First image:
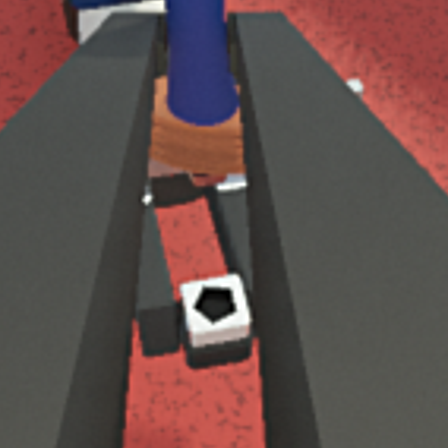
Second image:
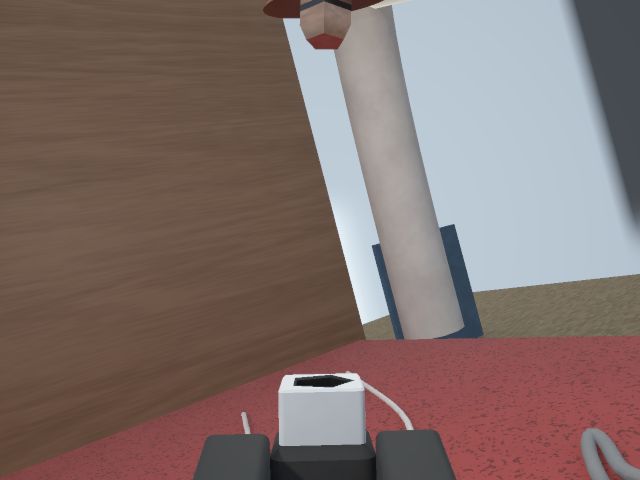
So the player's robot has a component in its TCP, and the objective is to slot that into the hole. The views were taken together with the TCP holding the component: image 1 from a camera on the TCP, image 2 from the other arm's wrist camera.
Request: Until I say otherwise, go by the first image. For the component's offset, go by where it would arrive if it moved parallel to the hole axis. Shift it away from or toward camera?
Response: Away
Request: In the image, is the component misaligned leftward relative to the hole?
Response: Yes
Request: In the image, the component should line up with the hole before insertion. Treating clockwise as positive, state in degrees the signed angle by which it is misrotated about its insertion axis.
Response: +23°
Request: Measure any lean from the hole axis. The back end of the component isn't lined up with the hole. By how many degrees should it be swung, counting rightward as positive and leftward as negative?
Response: +2°
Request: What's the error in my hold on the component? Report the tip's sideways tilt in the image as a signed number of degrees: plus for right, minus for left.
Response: 2°
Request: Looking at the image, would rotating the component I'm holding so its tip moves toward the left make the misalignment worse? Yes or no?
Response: No
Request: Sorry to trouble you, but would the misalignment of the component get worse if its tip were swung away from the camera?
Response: Yes
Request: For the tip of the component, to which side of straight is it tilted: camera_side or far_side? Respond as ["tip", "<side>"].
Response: ["tip", "far_side"]
